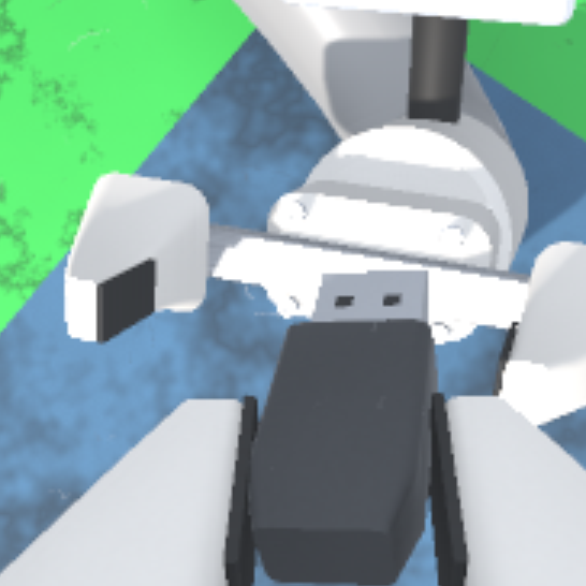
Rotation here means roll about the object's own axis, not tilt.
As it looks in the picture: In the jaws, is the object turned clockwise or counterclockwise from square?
Counterclockwise

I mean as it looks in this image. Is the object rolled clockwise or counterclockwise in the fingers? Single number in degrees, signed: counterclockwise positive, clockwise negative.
8

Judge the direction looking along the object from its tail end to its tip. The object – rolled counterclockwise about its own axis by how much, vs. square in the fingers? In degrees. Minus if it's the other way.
8

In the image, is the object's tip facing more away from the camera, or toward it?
Away
